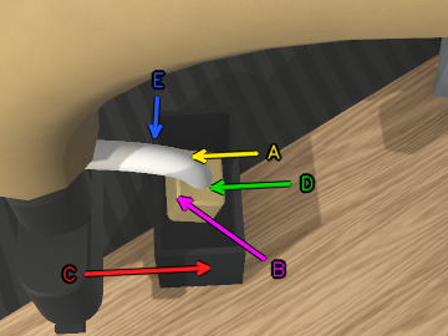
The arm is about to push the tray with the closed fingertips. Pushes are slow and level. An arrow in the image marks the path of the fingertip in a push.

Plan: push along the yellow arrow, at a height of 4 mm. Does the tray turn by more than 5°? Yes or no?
Yes
